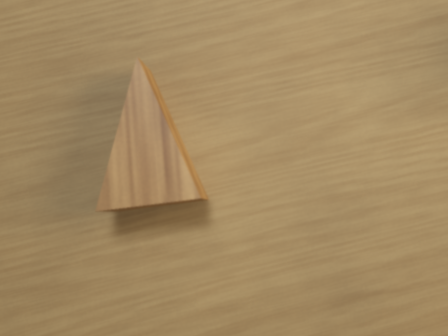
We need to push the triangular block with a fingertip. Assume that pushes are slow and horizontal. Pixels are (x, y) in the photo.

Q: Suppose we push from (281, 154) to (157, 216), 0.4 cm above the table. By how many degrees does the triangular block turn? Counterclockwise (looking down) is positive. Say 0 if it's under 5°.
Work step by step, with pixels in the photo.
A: In the photo, it goes mostly left.
The center of mass is at (151, 156).
The push's line passes below the center of mass.
Pushing left, below the center of mass, turns it clockwise.
Answer: -61
